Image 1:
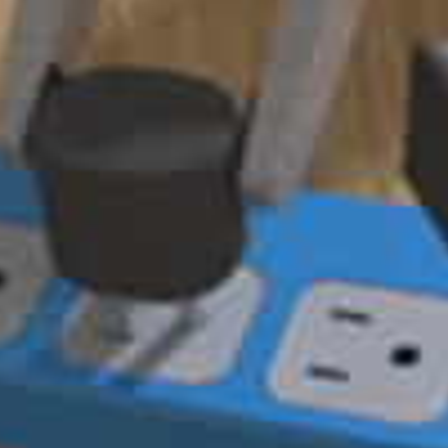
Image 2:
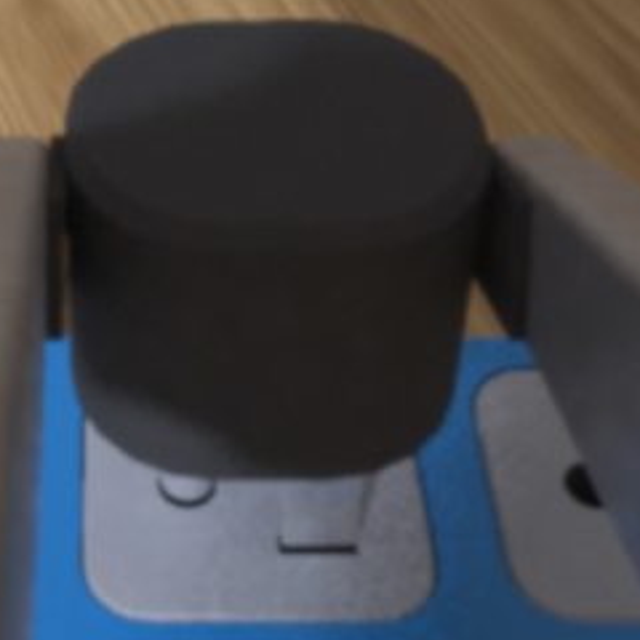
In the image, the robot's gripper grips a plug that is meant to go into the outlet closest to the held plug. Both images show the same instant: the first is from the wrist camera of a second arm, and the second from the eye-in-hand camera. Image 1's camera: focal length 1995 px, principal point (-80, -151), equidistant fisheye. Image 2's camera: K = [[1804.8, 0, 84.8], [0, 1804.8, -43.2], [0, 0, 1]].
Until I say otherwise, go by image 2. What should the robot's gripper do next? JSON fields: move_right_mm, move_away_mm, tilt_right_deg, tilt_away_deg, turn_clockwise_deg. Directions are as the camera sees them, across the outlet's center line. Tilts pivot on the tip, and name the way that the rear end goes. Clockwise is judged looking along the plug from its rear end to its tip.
{"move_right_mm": 0.0, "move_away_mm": -0.2, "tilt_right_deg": 0, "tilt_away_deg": 1, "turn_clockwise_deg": 0}
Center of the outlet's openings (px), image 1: (158, 312)
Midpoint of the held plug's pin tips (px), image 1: (158, 312)
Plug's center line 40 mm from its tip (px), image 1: (134, 131)
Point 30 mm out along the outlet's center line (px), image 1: (138, 180)
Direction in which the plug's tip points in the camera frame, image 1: [0.17, 0.83, 0.52]
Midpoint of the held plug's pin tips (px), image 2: (252, 480)
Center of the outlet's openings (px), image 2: (252, 484)
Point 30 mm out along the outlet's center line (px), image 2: (270, 238)
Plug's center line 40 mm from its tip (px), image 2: (273, 142)
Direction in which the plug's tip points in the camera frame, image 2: [0.01, 0.82, 0.58]
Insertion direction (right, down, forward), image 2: [0.01, 0.82, 0.57]
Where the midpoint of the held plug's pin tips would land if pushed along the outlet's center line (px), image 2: (252, 482)
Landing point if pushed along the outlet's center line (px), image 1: (158, 313)
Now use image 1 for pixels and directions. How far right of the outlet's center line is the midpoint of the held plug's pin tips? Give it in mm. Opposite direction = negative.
-0.1
